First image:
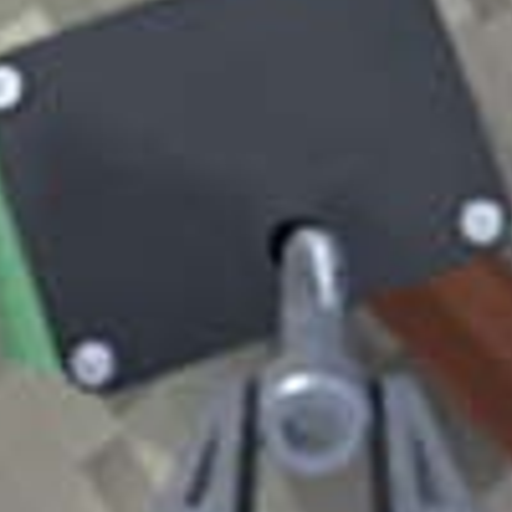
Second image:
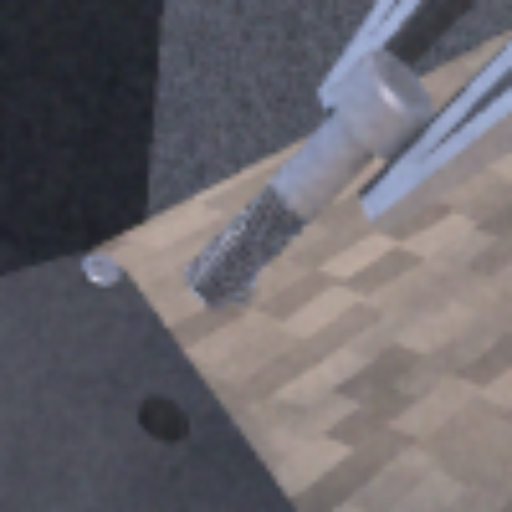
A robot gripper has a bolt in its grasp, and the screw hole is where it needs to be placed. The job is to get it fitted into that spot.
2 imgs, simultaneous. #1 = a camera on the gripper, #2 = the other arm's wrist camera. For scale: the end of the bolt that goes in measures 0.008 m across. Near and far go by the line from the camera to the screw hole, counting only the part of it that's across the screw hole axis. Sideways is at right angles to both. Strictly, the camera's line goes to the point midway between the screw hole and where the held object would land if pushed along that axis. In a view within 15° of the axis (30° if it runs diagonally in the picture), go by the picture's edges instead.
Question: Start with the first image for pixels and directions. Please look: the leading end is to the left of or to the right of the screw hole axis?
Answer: Right

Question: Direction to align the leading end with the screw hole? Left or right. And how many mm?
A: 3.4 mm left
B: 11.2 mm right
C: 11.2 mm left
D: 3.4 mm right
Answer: A

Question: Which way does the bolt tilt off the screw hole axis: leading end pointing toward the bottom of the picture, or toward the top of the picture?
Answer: Up

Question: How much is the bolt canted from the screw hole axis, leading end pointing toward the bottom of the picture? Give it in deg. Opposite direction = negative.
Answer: -21

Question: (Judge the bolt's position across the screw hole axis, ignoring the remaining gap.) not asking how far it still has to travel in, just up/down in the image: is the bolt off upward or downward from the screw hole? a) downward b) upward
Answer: b

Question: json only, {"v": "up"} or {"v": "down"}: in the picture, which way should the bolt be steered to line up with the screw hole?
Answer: {"v": "down"}

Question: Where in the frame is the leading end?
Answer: [313, 255]

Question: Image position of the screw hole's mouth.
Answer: [295, 245]

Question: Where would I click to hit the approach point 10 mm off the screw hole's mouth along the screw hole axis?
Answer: [293, 253]

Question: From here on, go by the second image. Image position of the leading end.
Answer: [204, 288]

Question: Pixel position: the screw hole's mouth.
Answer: [163, 419]

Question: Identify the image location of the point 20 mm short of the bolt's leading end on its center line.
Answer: [301, 189]

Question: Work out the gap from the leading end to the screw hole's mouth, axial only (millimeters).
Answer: 25.4

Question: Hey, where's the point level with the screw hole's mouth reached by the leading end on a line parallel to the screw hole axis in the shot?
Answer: [148, 401]

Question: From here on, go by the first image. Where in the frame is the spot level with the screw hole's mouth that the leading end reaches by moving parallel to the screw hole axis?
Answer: [317, 234]

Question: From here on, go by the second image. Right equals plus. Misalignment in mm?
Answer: -3.3 mm

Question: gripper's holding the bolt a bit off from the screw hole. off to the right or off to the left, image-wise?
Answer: to the left

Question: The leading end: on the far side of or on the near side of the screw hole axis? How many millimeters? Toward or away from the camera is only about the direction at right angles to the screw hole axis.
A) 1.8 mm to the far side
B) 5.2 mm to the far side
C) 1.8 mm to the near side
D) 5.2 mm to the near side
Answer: A
